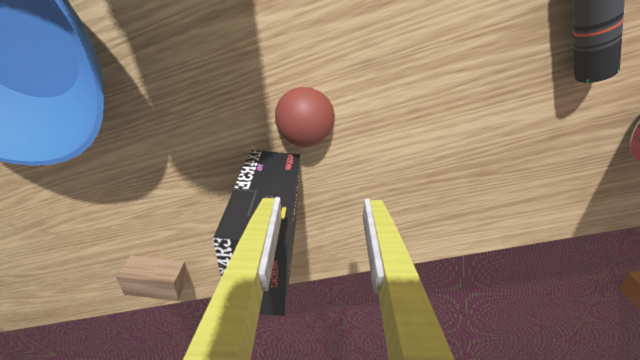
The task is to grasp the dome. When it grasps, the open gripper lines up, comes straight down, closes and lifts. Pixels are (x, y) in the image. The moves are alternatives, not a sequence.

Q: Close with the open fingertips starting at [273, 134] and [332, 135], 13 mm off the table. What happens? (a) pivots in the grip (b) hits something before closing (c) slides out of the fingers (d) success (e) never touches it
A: c

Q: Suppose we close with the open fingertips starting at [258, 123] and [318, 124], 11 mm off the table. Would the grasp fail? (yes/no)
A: yes
